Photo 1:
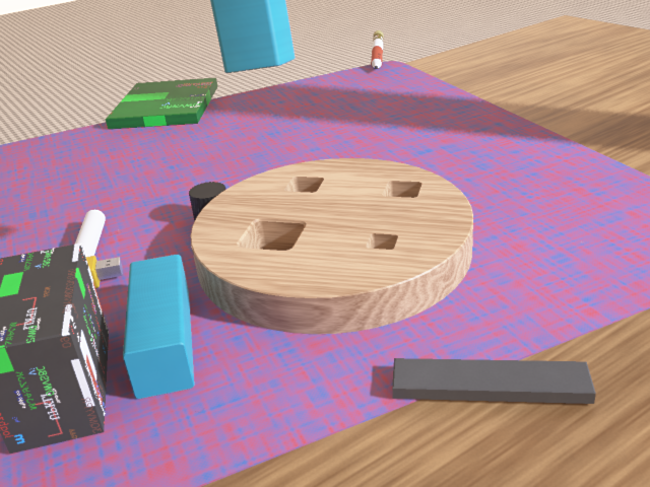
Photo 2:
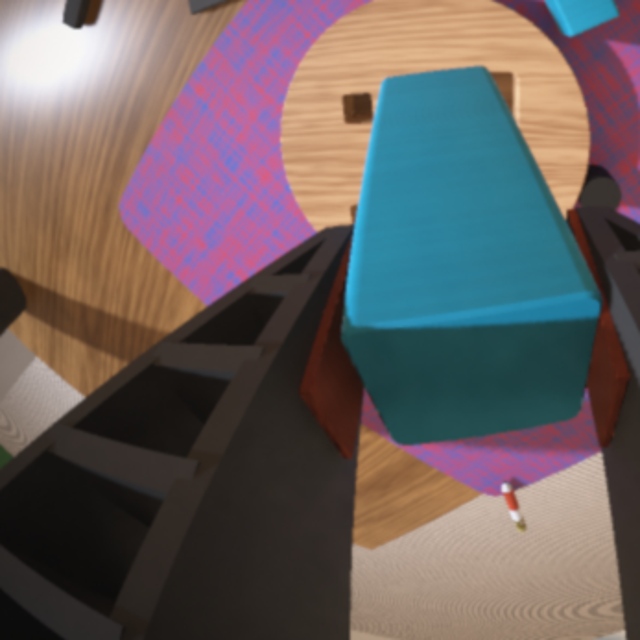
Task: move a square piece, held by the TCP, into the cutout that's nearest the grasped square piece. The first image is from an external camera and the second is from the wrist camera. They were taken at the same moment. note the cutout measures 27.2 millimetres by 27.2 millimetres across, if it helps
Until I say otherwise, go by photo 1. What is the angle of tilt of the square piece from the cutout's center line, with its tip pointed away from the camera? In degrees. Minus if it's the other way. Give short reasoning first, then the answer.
Tip at [260, 66]
20 mm back along its center line: [251, 15]
If it were straight, that would be at [254, 15]
The difference has a component of 2.2 px away from the camera
At about 0.56 px/mm, that's 2.2 / 0.56 = 3.9 mm
Its tail end leans asin(3.9 / 20) = 11° that way, so its tip points towards the camera
Answer: -11

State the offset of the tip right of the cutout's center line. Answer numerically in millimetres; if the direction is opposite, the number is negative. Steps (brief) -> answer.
Tip at [260, 66], cutout at [272, 233]
Gap along the axis ≈ 88.6 mm
Pushed straight in, it lands at [285, 250]
Its miss has a component of 10.9 px right
Scale that way ≈ 2.07 px/mm
Offset = 10.9 / 2.07 = 5.3 mm
Answer: 5.3

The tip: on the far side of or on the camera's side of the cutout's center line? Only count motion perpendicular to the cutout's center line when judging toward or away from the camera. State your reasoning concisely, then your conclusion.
Tip at [260, 66], cutout at [272, 233]
Gap along the axis ≈ 88.6 mm
Pushed straight in, it lands at [285, 250]
Its miss has a component of 18.6 px towards the camera
Scale that way ≈ 1.04 px/mm
Offset = 18.6 / 1.04 = 17.9 mm
Answer: Camera's side
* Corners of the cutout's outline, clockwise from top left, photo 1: [255, 219], [306, 222], [289, 250], [236, 246]
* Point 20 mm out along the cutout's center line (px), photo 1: [266, 197]
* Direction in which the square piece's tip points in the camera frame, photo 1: [0.16, 0.93, 0.33]
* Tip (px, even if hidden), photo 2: [440, 119]
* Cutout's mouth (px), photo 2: [484, 103]
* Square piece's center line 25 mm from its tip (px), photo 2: [447, 174]
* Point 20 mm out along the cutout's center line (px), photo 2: [485, 114]
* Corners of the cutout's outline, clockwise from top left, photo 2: [452, 72], [517, 72], [516, 134], [453, 134]
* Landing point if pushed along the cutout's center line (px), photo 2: [456, 70]

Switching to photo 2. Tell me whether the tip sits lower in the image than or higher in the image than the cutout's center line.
Higher

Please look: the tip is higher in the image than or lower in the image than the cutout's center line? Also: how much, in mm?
14.5 mm higher
